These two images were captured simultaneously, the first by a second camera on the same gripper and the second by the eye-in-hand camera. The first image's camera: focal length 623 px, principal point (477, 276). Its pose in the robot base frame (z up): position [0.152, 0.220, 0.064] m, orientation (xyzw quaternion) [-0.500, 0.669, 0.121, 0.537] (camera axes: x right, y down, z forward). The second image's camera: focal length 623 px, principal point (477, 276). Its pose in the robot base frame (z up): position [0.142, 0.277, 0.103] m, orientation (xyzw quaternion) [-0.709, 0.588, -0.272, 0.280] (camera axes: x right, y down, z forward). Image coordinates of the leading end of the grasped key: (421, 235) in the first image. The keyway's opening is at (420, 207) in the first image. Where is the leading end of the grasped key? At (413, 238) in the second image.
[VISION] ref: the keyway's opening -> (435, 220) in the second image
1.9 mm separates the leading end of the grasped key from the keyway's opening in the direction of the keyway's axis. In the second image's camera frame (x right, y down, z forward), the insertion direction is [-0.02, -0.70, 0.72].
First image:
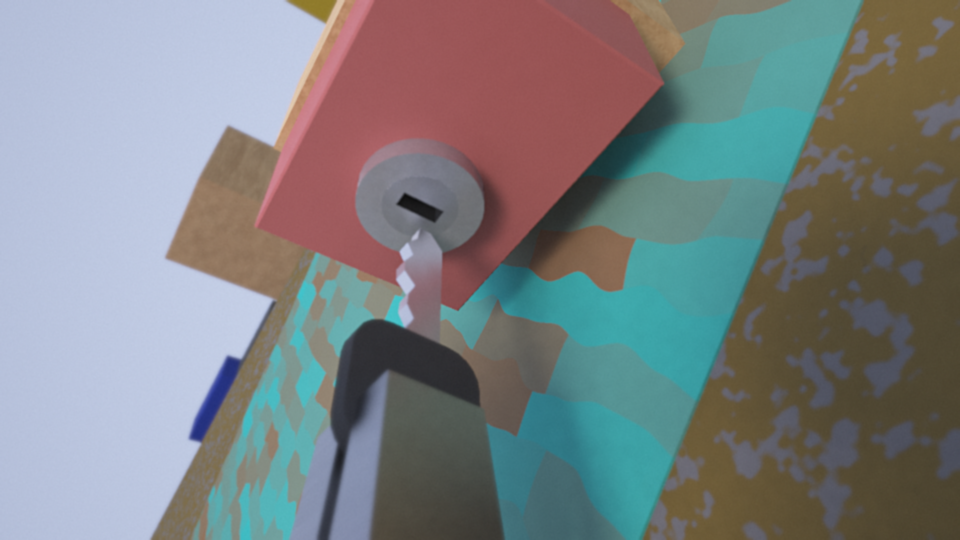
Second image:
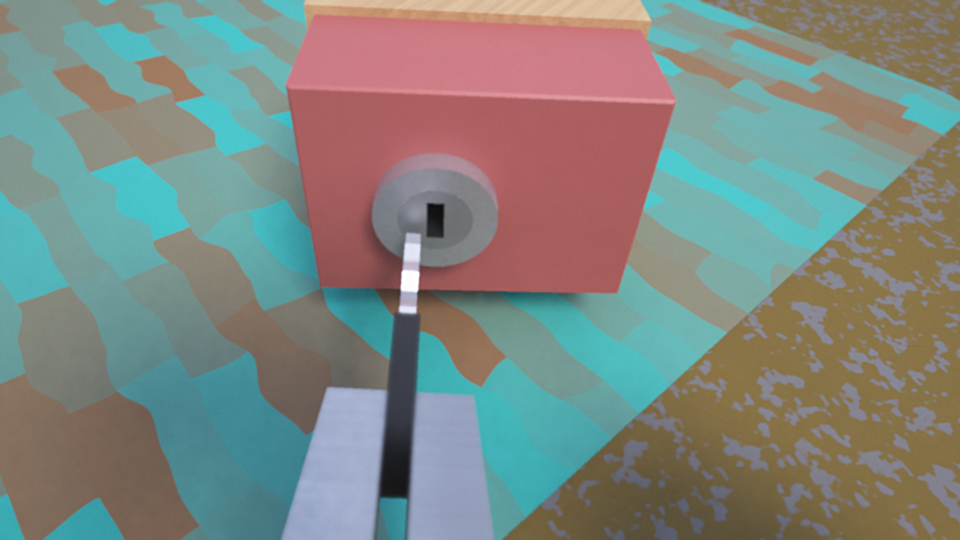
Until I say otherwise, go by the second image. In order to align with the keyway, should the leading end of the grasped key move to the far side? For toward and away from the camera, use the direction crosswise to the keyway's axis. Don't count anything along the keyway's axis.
No
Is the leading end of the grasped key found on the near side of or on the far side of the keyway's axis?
Far side
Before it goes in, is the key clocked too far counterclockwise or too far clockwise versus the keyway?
clockwise
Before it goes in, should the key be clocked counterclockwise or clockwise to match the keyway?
counterclockwise
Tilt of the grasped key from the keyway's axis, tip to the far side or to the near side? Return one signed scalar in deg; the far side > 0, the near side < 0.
0
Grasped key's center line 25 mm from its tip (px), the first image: (414, 348)
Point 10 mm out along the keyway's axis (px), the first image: (417, 247)
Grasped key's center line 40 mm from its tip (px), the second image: (397, 443)
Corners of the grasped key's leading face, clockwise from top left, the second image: (406, 232), (420, 234), (419, 243), (405, 242)
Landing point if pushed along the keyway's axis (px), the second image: (413, 231)
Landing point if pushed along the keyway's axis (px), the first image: (421, 228)
